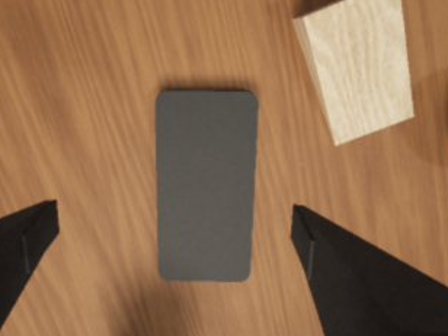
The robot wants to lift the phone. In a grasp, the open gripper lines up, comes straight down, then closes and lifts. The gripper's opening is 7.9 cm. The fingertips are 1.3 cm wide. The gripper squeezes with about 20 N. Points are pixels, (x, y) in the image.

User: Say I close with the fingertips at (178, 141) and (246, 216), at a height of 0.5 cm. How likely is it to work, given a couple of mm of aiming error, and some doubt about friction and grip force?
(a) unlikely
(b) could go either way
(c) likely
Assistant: a
